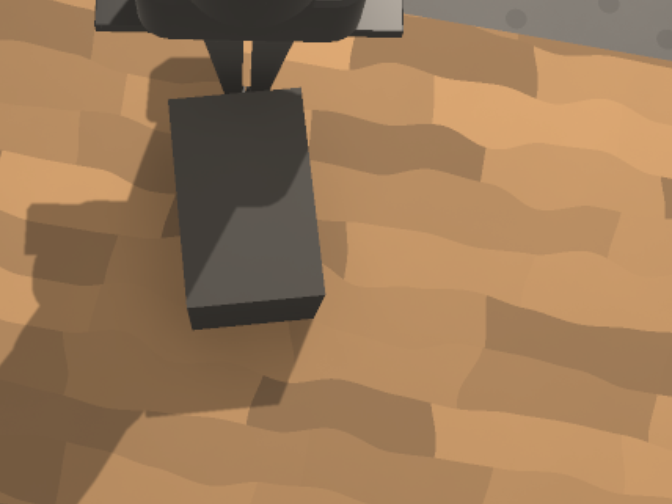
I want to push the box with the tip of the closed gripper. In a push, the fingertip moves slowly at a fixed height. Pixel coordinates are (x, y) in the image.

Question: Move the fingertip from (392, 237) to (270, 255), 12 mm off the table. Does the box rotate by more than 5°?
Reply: Yes
